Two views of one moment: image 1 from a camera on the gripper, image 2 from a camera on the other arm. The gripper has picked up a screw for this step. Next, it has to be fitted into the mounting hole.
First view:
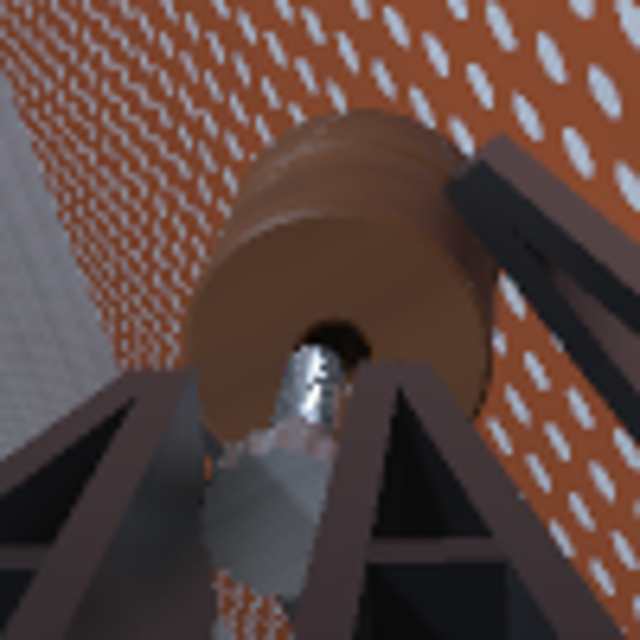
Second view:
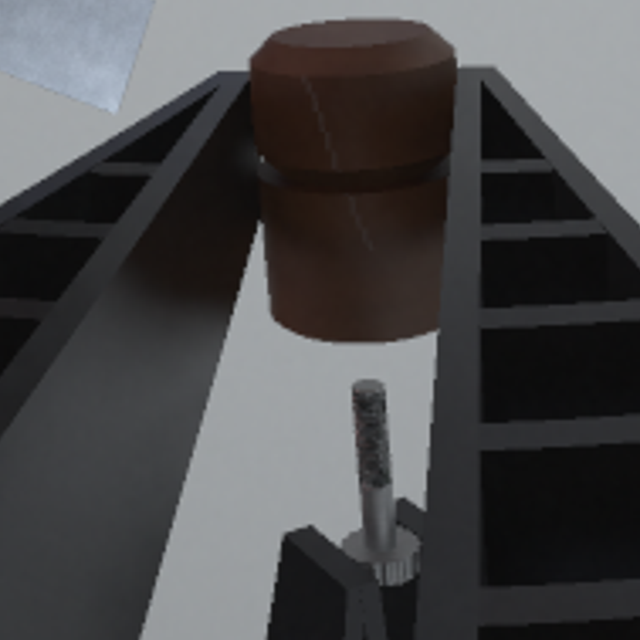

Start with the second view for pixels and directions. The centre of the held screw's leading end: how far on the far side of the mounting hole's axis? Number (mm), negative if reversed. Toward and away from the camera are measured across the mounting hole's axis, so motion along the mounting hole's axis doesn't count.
1.9
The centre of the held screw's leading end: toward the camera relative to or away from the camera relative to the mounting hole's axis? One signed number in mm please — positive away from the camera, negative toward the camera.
1.9
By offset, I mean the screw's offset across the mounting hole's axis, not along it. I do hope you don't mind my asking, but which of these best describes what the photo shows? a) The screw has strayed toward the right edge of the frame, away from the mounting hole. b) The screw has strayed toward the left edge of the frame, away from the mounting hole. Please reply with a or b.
b
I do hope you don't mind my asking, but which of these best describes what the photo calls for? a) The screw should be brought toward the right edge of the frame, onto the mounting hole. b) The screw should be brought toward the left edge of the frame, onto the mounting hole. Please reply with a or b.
a
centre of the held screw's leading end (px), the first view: (314, 373)
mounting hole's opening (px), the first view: (335, 357)
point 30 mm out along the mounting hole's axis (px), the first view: (278, 590)
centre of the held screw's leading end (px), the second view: (368, 385)
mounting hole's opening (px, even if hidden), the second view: (370, 307)
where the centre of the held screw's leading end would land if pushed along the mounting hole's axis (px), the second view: (360, 299)
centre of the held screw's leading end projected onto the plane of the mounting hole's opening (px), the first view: (328, 320)
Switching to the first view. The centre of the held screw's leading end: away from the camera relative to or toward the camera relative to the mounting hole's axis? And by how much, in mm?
toward, 1.9 mm
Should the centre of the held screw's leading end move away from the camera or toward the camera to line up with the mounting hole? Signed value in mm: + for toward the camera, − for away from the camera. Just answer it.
-1.9
